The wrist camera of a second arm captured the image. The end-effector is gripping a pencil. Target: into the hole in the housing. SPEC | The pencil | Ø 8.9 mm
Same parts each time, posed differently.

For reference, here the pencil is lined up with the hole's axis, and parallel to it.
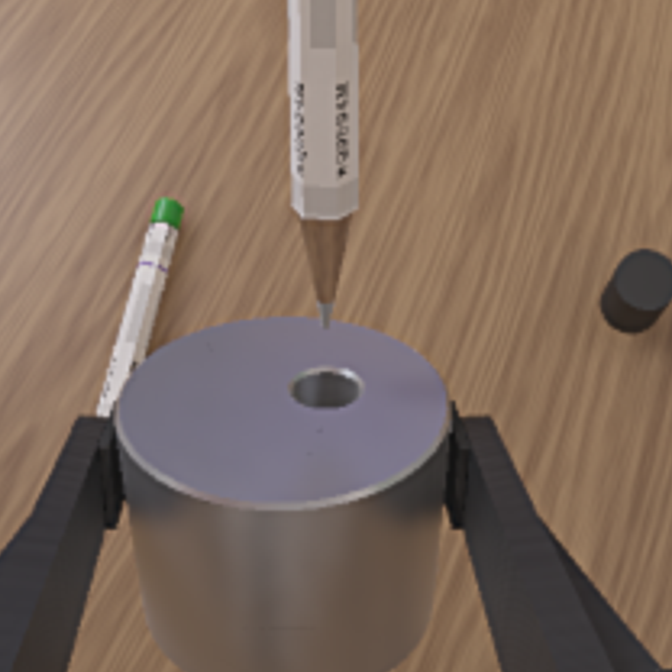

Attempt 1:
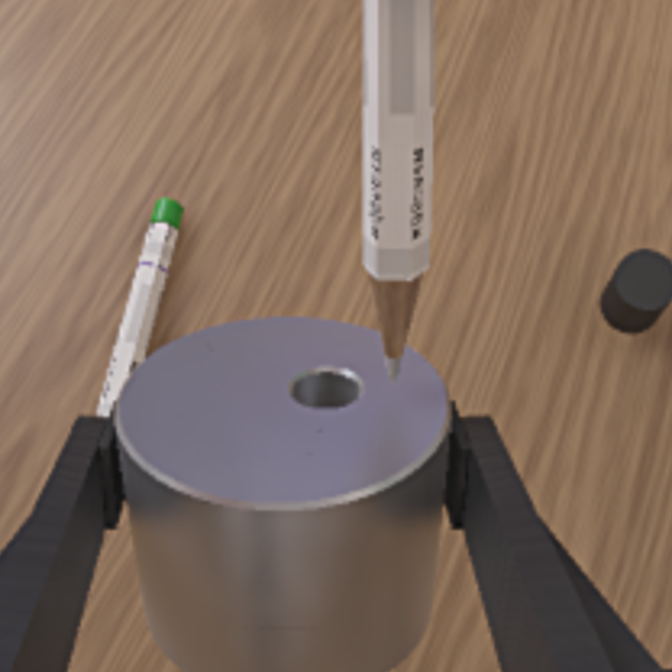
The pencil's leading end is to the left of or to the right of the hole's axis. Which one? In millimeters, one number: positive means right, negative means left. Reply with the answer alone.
+9.7
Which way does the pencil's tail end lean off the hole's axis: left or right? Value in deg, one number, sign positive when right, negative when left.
0
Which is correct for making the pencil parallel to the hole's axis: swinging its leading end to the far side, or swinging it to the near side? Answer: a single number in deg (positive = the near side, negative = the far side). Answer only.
0
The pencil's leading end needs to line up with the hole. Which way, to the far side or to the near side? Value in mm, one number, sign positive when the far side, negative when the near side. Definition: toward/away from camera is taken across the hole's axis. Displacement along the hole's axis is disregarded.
+2.0

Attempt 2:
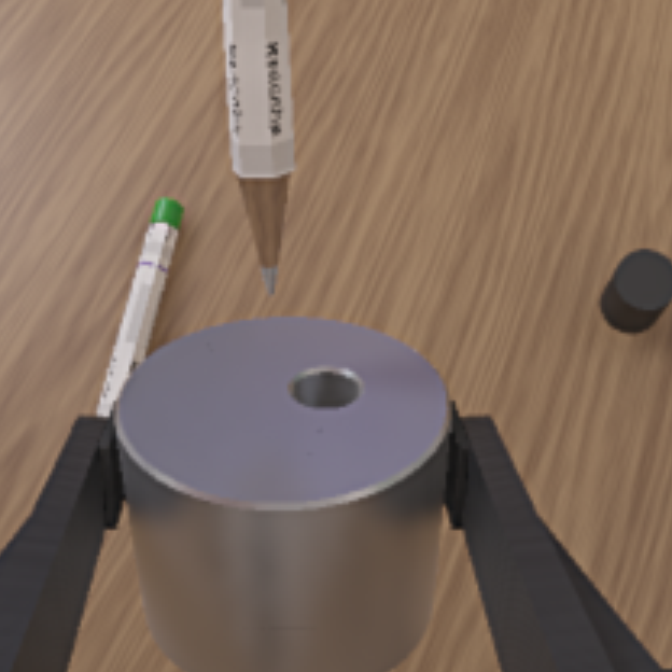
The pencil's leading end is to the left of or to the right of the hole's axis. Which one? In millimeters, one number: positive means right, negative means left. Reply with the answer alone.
-7.7
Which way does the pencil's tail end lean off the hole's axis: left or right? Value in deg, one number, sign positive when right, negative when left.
-2
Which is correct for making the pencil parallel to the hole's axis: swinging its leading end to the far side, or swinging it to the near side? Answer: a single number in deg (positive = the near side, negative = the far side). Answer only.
-5
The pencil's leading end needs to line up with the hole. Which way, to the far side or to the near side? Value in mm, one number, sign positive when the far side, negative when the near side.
-3.9

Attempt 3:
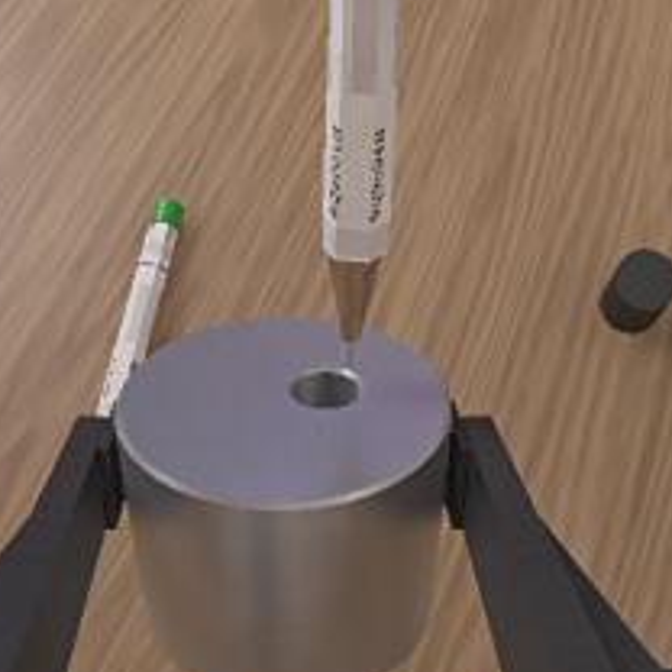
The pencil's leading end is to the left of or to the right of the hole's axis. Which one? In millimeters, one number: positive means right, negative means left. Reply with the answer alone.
+3.3
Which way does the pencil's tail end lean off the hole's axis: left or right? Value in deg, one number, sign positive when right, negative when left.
+2
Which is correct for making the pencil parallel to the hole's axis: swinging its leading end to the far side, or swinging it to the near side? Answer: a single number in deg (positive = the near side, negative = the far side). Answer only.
0
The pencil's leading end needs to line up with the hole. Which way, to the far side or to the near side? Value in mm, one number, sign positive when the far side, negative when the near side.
+1.7

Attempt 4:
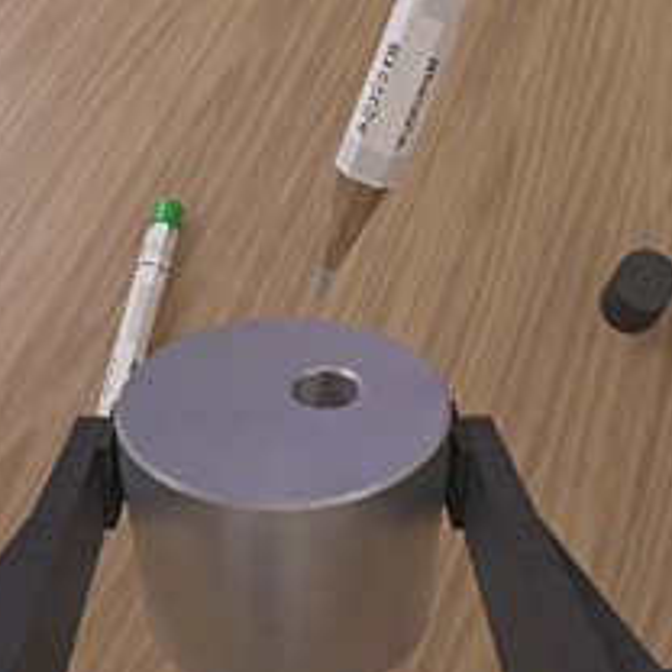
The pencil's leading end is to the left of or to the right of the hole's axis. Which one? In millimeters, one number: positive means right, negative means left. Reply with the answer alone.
-1.4
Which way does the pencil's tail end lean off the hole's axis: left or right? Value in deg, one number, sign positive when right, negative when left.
+21
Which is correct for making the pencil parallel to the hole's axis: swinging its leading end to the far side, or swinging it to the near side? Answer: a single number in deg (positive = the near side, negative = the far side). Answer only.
-4
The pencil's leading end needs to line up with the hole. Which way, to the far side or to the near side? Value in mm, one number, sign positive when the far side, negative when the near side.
+0.4

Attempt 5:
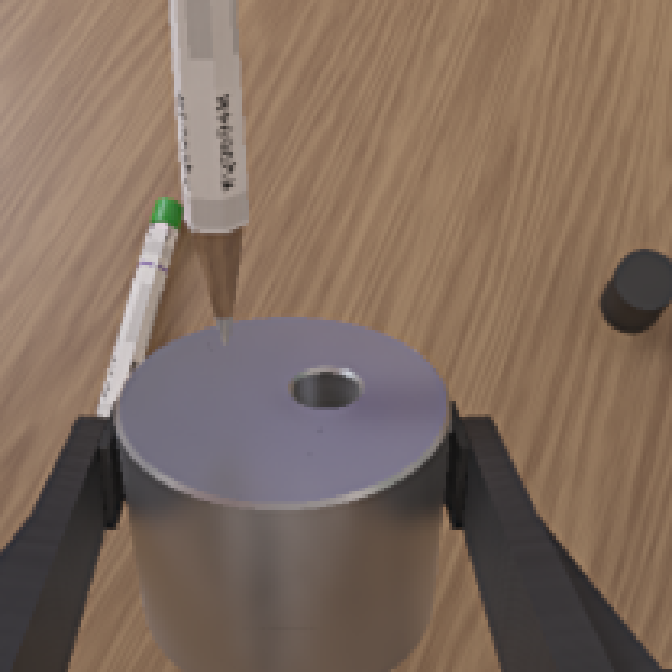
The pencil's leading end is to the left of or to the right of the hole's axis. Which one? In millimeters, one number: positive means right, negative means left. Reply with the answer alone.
-14.0
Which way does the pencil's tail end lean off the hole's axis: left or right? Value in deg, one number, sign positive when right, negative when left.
-1
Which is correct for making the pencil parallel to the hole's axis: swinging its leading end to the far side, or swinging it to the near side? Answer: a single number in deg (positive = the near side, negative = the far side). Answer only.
-1
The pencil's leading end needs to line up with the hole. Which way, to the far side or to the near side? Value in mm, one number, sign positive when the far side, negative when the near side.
+2.1

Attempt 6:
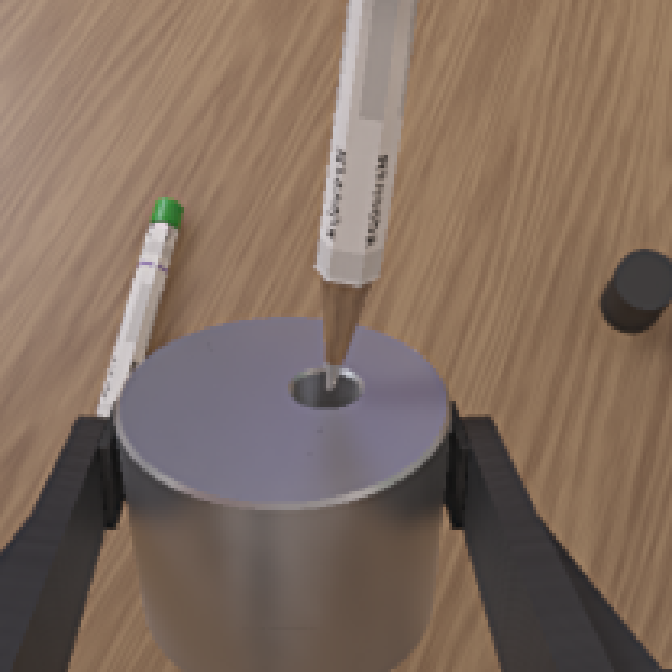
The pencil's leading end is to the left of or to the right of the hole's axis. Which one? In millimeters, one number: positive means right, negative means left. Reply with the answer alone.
+0.6
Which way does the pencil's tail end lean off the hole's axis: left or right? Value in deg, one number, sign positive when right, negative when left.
+7
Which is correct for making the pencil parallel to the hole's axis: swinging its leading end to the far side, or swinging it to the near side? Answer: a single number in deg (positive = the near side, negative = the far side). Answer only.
-4
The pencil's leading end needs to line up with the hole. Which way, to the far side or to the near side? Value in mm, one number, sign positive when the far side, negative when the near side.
+1.9

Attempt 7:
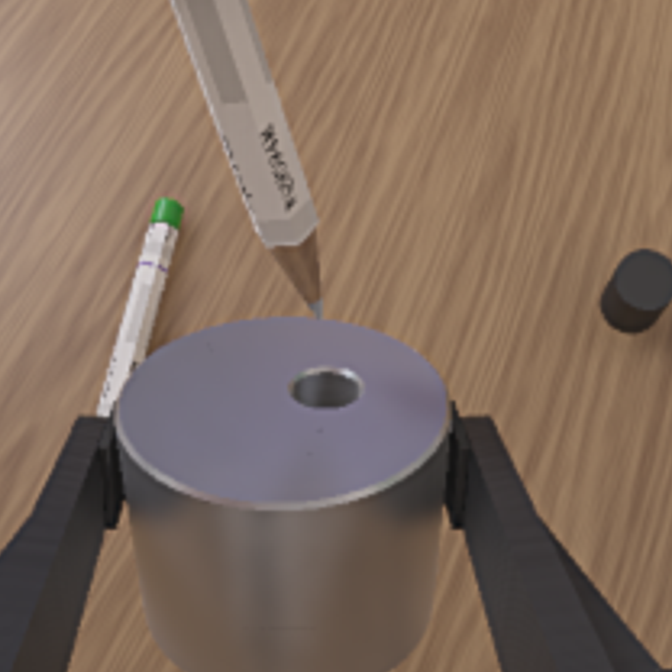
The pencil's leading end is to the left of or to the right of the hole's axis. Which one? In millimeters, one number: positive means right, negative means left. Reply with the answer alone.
-0.7
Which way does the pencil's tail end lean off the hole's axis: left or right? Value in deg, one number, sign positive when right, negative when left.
-13
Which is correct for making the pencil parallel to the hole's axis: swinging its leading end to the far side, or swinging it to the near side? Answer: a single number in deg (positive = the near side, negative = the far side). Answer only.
+17
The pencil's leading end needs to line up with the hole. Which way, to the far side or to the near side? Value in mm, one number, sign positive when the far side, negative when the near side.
-2.2
